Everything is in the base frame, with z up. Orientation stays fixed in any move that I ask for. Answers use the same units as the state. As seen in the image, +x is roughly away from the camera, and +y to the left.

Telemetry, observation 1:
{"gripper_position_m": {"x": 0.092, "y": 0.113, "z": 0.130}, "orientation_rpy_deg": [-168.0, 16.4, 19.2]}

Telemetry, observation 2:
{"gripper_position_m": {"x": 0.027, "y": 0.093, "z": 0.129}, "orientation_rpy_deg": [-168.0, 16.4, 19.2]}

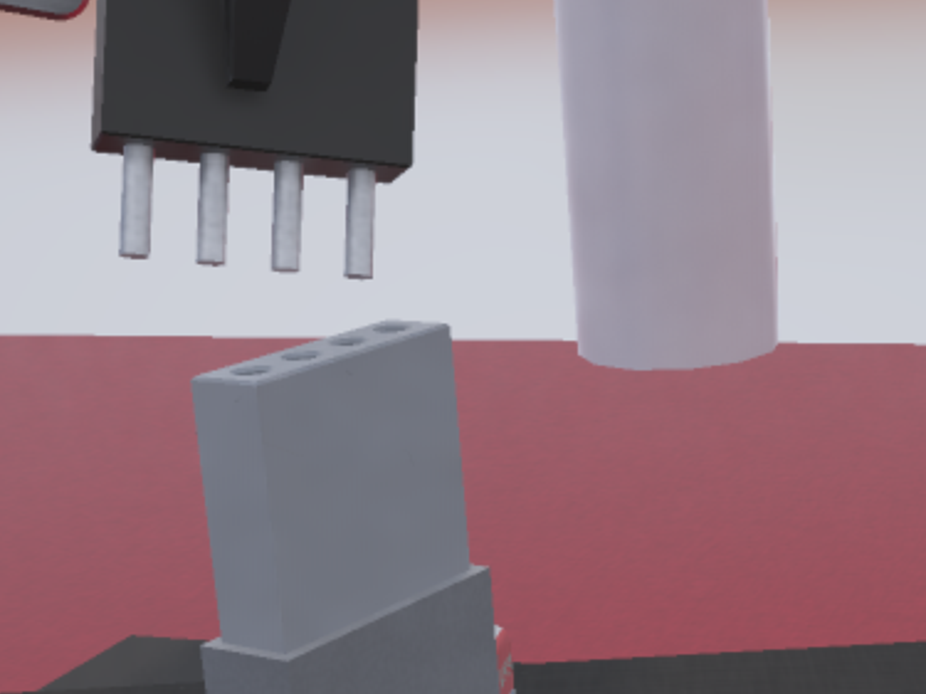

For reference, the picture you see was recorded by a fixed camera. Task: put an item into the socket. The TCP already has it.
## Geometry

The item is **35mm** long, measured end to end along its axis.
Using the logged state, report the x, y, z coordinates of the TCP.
{"x": 0.027, "y": 0.093, "z": 0.129}
